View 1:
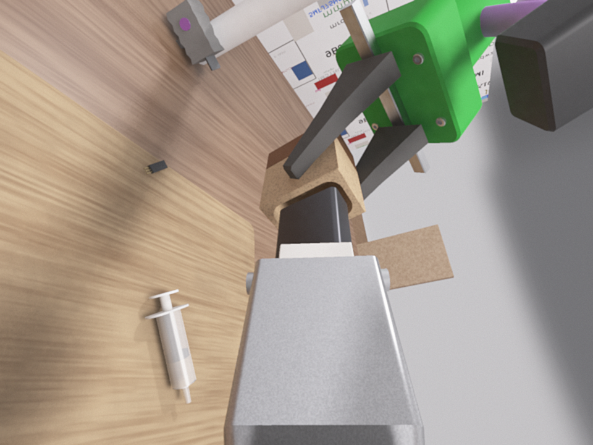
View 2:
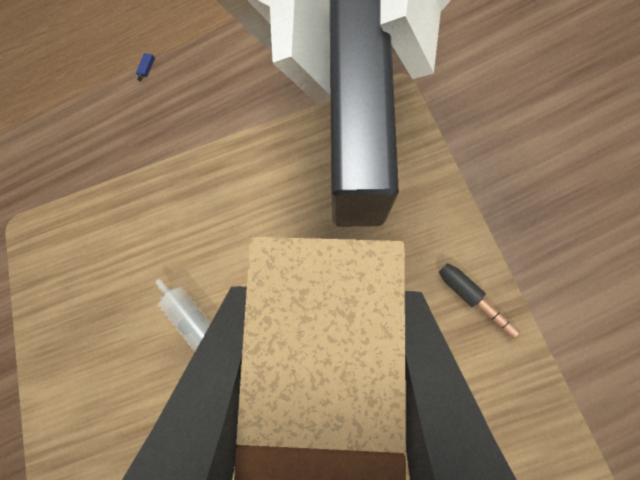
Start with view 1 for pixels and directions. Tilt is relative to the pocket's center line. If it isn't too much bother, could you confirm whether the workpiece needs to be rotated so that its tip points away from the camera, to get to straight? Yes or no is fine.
Yes
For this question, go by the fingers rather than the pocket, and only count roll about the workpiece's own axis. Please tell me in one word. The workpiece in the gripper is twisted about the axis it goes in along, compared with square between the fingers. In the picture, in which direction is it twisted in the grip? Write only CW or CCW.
CCW
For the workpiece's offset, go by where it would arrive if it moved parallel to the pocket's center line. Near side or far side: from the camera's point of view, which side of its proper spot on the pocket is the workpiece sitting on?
Near side
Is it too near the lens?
Yes
